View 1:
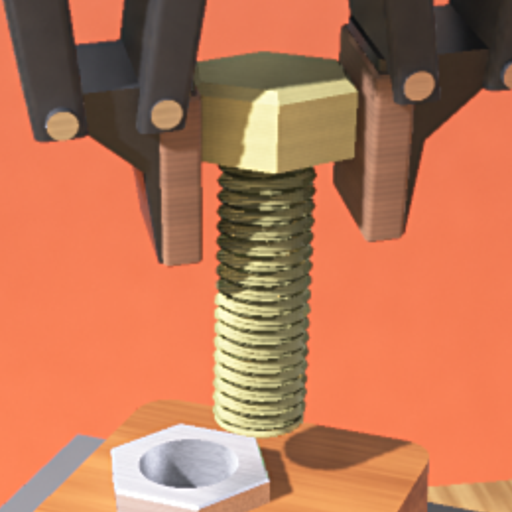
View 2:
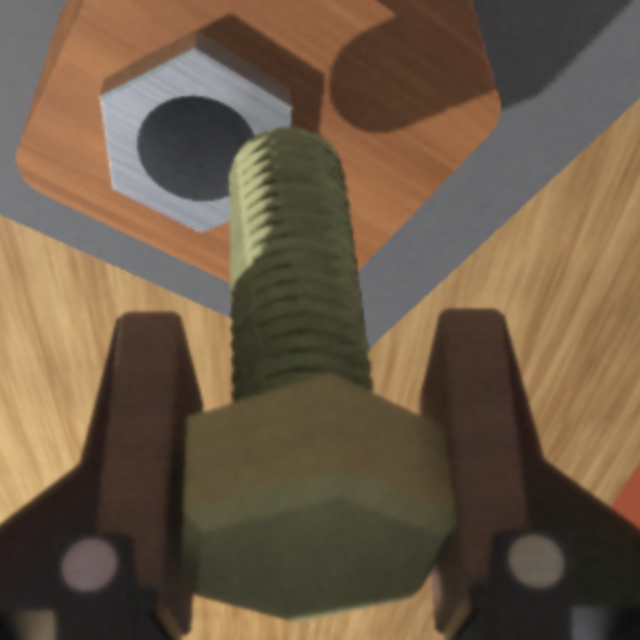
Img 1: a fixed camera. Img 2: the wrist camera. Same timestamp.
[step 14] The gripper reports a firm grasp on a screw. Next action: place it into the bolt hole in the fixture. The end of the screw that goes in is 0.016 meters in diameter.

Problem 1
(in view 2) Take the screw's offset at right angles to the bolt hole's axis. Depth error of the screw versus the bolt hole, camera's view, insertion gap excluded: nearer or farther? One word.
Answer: nearer
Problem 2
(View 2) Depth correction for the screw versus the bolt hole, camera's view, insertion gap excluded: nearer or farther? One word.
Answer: farther
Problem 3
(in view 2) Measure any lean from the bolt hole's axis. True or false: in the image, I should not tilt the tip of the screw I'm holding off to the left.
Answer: True
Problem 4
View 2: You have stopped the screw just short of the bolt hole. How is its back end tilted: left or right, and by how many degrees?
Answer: Right, 2°
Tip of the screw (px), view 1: (259, 418)
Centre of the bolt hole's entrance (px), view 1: (188, 463)
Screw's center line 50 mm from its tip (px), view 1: (268, 133)
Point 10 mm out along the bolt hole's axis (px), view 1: (186, 411)
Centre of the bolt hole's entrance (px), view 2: (198, 151)
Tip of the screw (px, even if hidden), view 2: (287, 175)
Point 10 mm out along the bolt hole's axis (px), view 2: (193, 196)
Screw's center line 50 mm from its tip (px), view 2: (309, 479)
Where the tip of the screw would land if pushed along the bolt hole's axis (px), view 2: (286, 145)
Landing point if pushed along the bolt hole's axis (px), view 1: (259, 452)
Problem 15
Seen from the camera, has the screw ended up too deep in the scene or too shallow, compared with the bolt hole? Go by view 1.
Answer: Too deep
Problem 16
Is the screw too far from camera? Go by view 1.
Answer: Yes
